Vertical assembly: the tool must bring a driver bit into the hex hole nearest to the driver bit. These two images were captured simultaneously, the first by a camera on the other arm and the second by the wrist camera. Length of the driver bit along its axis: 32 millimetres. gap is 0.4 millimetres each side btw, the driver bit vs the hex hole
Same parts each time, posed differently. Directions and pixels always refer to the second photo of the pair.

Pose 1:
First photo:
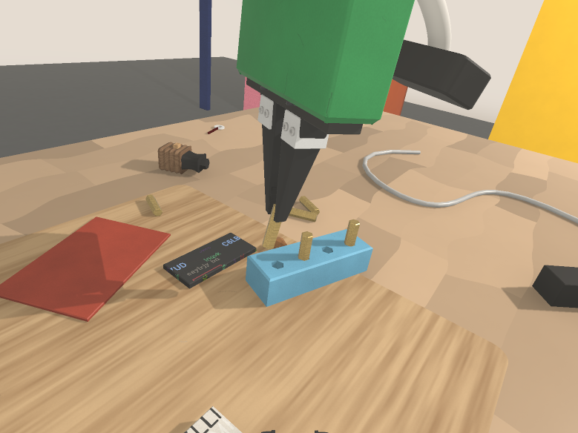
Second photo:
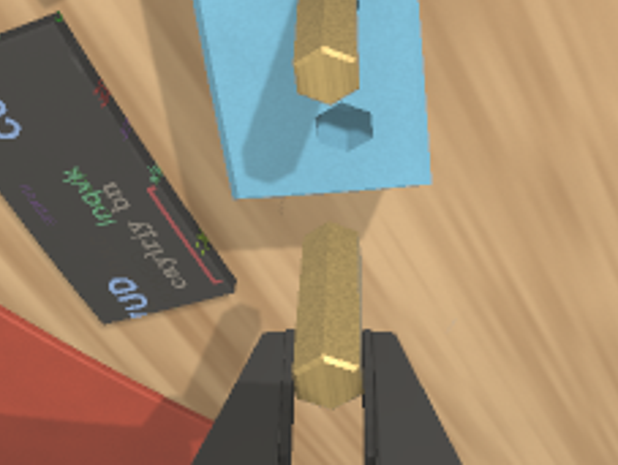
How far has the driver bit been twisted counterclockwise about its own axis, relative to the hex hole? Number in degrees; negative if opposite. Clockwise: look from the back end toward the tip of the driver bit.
1.3
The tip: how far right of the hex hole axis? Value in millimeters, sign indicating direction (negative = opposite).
-2
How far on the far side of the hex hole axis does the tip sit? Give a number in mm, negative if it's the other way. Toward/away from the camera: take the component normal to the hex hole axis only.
9
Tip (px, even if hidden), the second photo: (332,244)

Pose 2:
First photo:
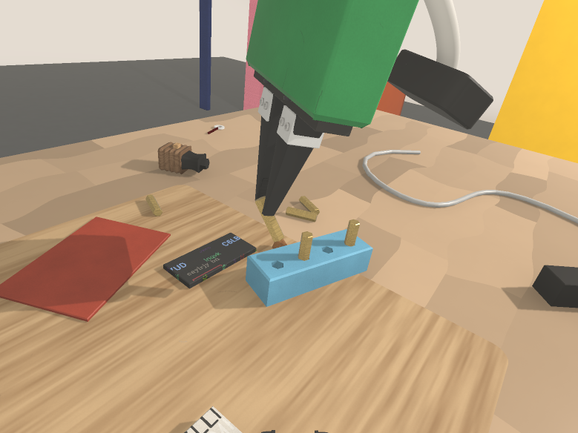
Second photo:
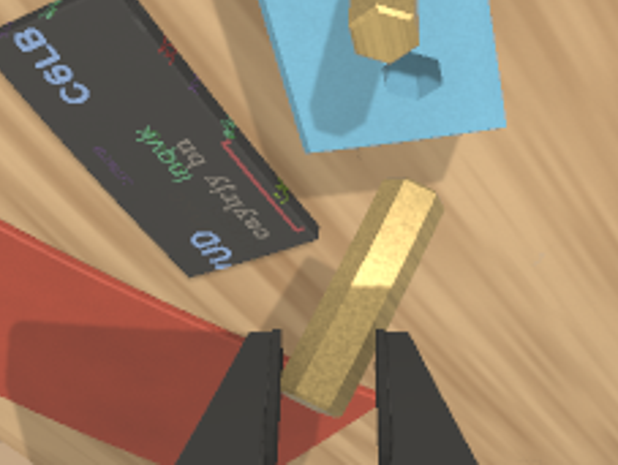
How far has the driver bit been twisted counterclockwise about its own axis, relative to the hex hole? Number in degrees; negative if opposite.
3.2
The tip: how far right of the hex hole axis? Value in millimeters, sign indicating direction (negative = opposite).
0
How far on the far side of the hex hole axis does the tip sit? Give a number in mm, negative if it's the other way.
1
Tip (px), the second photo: (415,190)

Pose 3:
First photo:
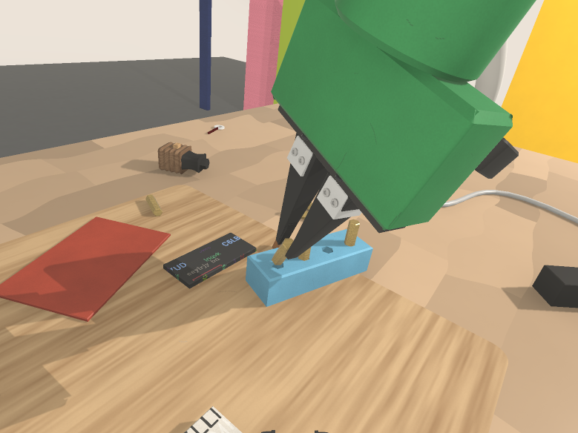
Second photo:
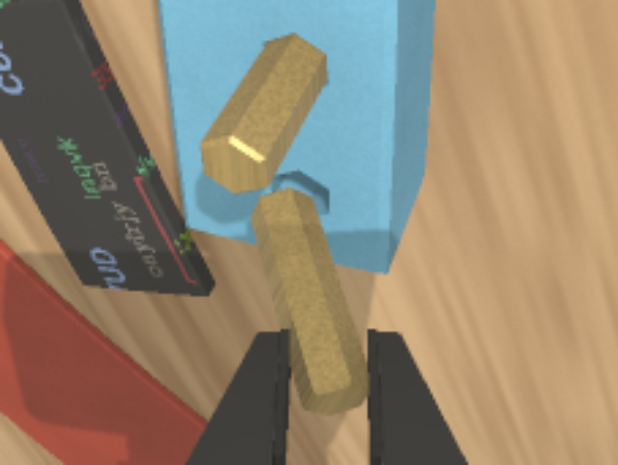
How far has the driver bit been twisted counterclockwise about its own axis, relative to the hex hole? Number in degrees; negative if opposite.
-18.9
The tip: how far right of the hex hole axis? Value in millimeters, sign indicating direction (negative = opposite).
-2
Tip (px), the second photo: (280,204)

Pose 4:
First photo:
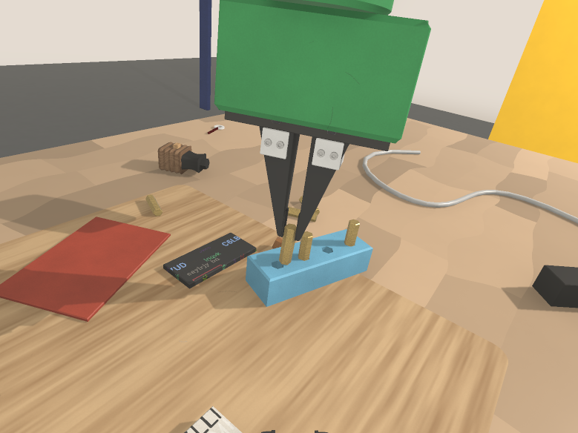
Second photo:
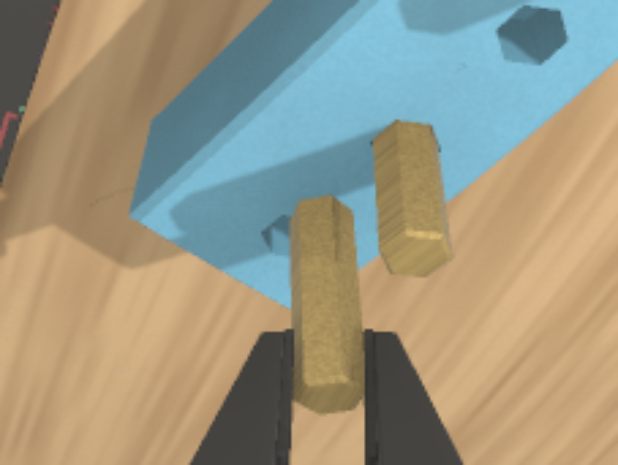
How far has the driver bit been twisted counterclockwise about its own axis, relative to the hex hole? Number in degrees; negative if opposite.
22.7
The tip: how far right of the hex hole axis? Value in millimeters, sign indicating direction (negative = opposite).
4
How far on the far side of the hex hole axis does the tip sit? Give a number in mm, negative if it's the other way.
-6
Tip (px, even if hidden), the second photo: (321,213)

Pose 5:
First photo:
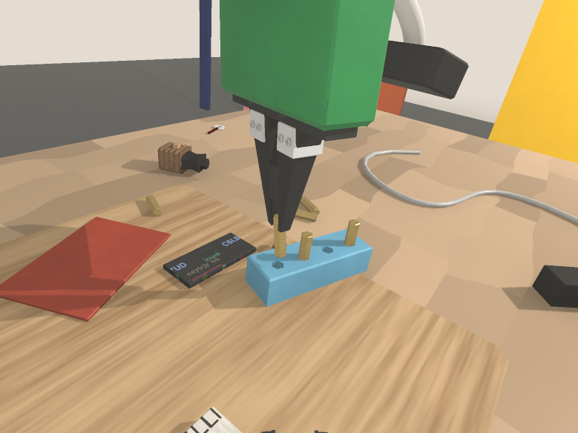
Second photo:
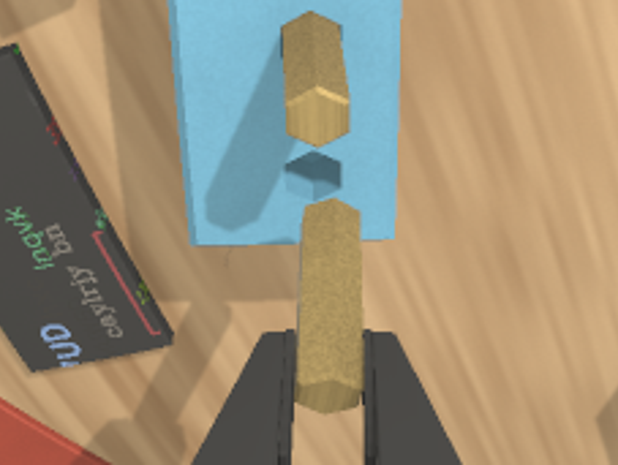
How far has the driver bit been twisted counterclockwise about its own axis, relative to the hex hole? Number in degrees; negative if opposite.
-7.9
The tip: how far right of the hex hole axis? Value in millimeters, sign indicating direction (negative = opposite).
2
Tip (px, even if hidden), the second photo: (330,217)
